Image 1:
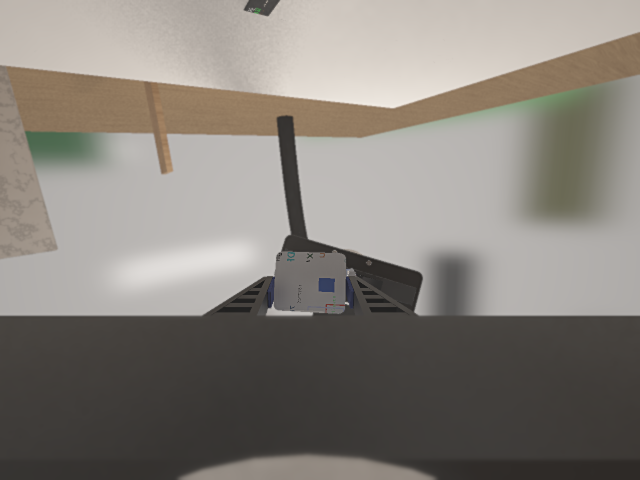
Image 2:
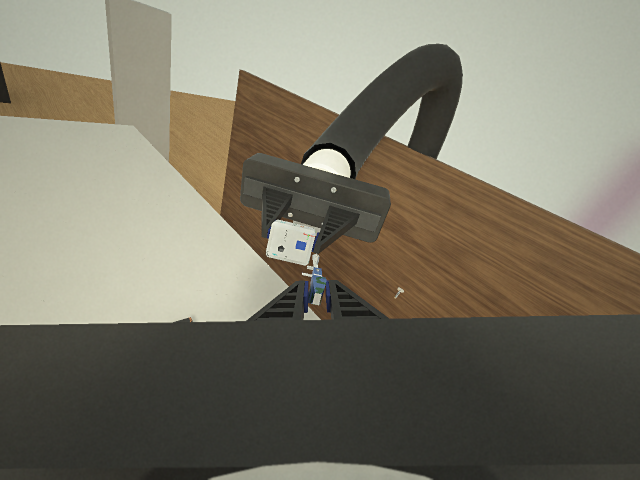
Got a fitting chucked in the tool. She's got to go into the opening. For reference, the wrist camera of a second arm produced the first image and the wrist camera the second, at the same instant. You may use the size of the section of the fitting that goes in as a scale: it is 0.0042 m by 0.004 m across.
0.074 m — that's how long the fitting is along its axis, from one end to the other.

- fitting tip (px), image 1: [352, 275]
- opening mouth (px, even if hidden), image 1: [302, 272]
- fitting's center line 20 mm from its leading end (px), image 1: [350, 275]
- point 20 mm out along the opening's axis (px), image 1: [307, 273]
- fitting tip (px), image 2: [315, 256]
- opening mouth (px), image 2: [281, 248]
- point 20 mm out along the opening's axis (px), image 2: [277, 255]
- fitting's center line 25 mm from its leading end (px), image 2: [315, 266]
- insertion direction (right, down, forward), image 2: [0.01, -0.18, 0.98]
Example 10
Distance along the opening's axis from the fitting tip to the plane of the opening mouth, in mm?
Hard to tell at this size: roughly 0 to 6 mm. A closer look would settle it.
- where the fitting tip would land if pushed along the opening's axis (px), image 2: [315, 256]
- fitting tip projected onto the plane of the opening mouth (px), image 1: [352, 274]
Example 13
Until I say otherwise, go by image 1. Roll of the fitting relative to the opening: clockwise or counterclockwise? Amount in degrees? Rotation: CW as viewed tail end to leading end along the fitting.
Can't tell exactly from this view: somewhere between 18 degrees clockwise and 9 degrees counterclockwise. I'd look again from closer, or from another side.
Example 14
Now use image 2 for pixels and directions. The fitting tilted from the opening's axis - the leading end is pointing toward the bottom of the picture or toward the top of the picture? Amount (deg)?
0 degrees
